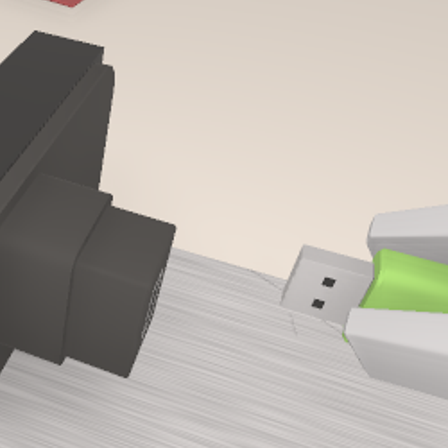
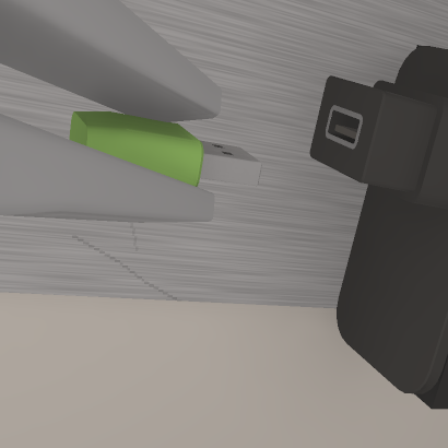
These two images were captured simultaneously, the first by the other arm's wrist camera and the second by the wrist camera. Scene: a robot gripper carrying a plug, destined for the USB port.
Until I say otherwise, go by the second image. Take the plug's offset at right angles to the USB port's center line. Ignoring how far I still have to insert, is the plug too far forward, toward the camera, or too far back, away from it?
It's too far forward.
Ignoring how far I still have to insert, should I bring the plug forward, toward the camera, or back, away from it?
I should bring it back.
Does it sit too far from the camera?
No.
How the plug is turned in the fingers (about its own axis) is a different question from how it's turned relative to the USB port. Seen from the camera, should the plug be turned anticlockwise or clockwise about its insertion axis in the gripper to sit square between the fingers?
Anticlockwise
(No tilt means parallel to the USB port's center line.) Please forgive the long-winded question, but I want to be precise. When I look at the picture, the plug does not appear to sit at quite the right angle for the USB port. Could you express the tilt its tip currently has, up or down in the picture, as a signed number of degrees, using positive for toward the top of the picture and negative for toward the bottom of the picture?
+2°
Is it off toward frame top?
No
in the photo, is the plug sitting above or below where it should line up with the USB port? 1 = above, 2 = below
2
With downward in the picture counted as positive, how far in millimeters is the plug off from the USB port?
+11.4 mm
